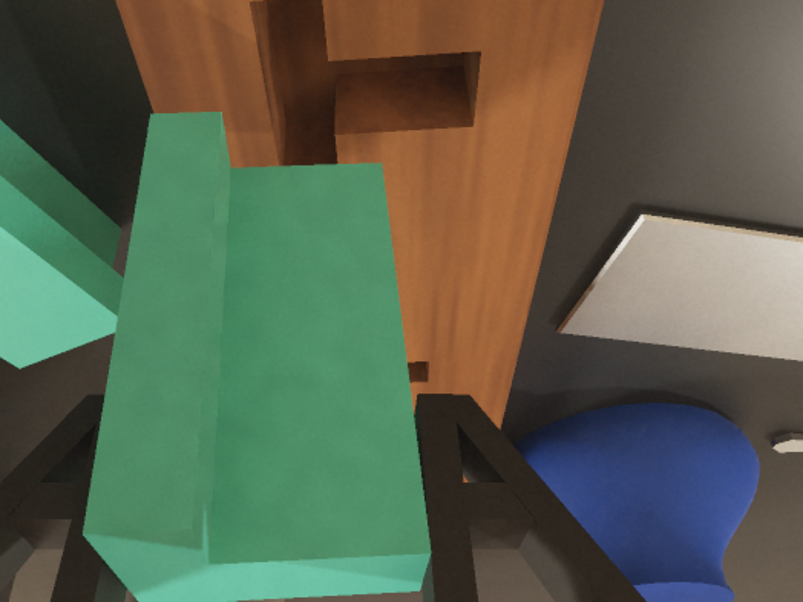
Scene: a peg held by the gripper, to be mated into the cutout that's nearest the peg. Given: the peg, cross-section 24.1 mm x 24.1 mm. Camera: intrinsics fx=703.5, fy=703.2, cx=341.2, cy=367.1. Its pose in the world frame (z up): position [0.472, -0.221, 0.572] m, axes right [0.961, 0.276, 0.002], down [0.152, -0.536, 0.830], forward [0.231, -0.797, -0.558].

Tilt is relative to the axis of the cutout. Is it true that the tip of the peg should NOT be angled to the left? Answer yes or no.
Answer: yes
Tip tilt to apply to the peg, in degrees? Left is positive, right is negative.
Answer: -3°
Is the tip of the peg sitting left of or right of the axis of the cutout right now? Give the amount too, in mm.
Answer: Left, 11 mm
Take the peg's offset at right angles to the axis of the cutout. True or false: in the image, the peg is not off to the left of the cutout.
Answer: False
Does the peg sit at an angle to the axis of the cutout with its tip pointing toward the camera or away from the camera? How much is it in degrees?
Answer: 0°
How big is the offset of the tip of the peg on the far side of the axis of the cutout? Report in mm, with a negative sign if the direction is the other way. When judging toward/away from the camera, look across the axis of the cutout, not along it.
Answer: +7
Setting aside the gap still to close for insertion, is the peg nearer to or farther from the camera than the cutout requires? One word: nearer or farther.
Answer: farther
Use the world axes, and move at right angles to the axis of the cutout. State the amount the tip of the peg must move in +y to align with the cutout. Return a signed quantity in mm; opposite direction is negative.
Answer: +10
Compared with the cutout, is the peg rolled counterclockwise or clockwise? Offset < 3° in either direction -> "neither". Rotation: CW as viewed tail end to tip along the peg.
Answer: Clockwise
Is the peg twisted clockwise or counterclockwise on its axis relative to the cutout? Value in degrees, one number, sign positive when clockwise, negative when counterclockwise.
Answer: +4
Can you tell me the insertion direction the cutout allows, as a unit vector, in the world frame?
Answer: [0.00, 0.00, -1.00]
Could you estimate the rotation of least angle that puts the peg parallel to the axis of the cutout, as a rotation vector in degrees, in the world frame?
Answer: [1, -3, 0]
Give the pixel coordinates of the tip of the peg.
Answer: (277, 199)
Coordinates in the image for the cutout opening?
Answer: (371, 97)
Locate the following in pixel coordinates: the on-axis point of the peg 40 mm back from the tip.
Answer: (277, 523)
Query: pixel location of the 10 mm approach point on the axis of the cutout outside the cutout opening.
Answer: (374, 154)
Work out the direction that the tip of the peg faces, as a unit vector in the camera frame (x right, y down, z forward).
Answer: [-0.05, -0.83, 0.56]
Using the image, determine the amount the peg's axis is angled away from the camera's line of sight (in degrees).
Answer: 42°
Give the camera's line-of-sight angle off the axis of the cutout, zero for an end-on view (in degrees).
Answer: 35°
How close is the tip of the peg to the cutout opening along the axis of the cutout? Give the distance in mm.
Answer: 9 mm
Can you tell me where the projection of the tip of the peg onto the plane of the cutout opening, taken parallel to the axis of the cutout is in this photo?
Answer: (281, 146)
